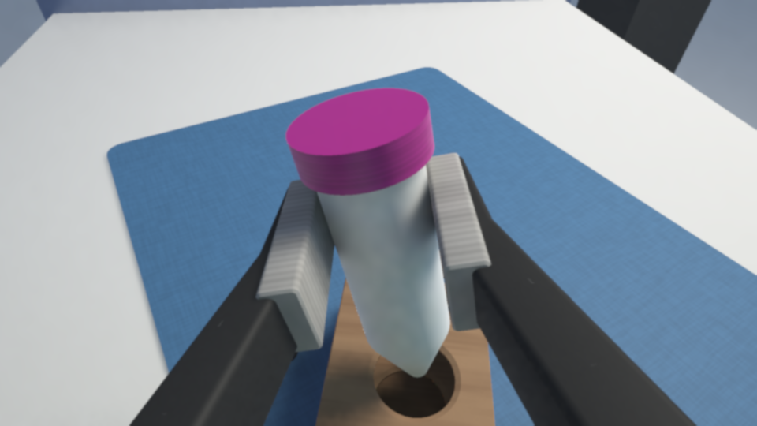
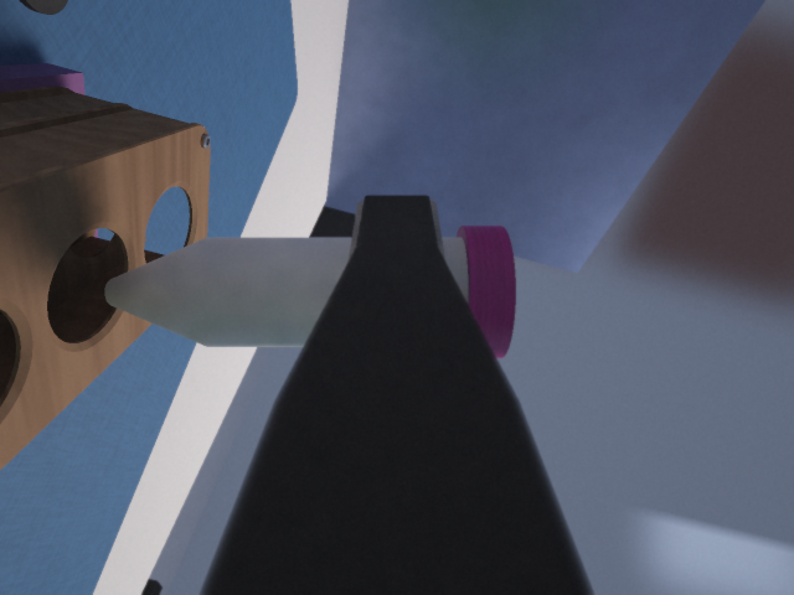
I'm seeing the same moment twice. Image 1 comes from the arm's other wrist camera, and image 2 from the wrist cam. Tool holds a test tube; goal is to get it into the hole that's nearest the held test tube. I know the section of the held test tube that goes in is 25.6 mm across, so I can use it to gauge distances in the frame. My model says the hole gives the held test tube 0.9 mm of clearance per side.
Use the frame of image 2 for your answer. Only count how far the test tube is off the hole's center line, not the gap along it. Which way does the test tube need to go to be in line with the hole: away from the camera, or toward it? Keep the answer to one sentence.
It needs to go toward the camera.
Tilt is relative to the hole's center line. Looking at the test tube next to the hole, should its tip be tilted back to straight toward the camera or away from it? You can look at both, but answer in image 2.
Its tip should be tilted back toward the camera.
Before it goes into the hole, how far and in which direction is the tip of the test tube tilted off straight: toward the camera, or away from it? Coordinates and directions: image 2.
4° away from the camera
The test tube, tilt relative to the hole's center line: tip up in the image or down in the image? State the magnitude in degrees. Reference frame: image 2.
14° down
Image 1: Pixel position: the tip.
[417, 368]
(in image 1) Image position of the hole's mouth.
[414, 375]
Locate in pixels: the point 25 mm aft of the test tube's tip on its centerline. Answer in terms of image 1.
[405, 319]
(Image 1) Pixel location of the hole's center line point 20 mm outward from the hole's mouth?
[420, 343]
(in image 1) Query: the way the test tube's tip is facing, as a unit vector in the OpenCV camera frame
[0.20, 0.79, 0.58]
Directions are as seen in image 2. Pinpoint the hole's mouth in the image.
[96, 286]
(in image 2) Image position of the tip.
[113, 292]
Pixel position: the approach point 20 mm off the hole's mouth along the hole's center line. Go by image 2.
[181, 308]
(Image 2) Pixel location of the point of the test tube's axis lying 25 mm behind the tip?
[220, 292]
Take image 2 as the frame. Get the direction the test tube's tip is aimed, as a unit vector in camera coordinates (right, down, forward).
[-1.00, 0.00, 0.00]
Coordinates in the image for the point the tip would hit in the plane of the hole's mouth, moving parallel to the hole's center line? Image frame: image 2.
[98, 288]
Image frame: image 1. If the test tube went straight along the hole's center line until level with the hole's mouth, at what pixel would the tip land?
[416, 373]
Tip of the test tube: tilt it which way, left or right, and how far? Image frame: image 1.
14° to the left
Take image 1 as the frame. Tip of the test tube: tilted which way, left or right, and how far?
14° to the right
